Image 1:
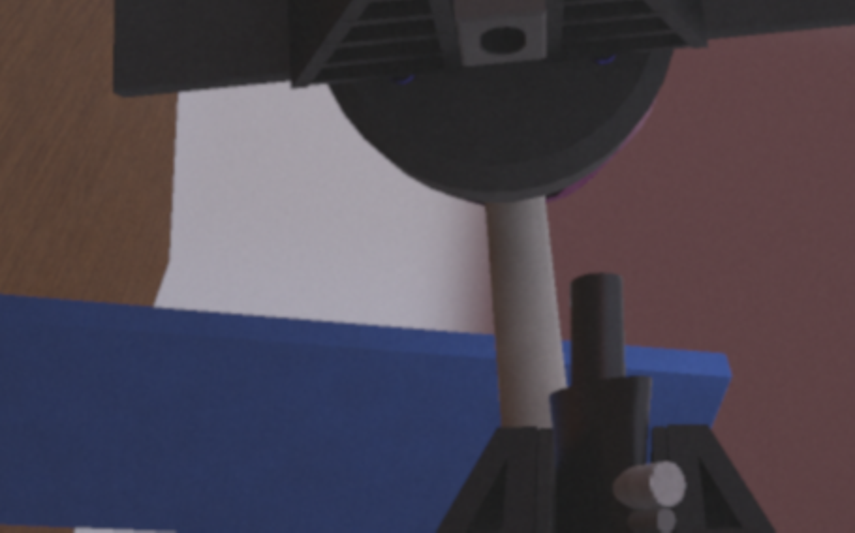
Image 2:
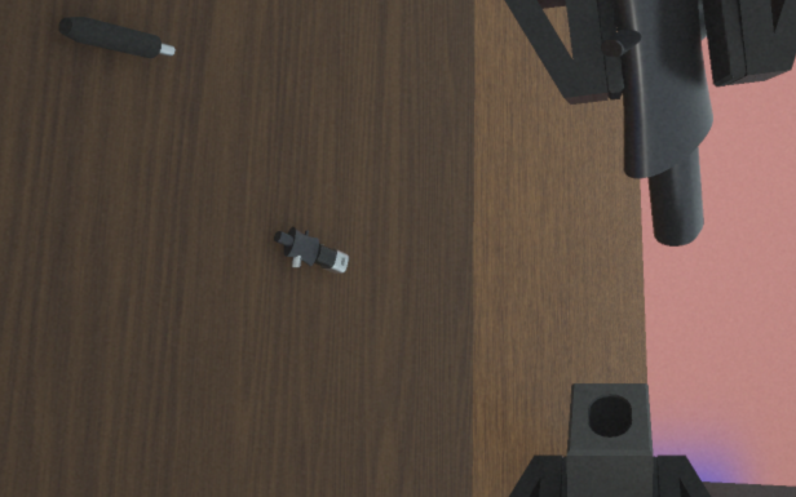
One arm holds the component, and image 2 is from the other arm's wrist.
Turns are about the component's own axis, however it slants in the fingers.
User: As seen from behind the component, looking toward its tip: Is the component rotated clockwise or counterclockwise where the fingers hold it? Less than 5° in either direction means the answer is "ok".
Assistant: Clockwise
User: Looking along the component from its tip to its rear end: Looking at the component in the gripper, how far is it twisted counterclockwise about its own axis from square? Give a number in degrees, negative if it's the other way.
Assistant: 29.0
